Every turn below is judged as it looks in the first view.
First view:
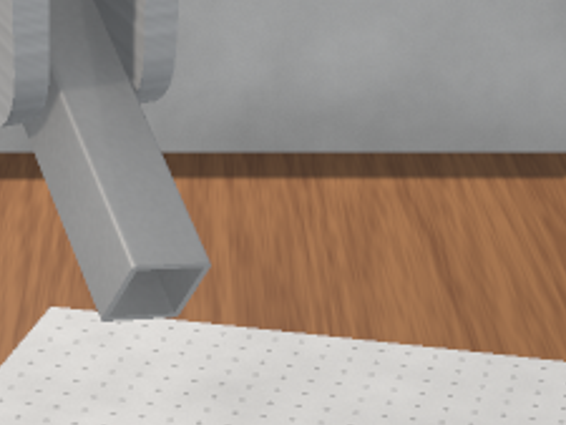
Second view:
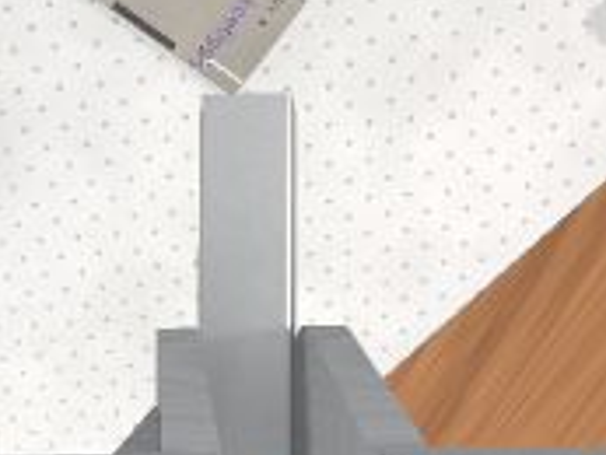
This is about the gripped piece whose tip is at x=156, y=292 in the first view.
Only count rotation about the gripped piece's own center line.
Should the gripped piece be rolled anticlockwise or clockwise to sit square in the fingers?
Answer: Anticlockwise
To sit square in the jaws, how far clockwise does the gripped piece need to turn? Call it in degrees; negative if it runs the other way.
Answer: -12
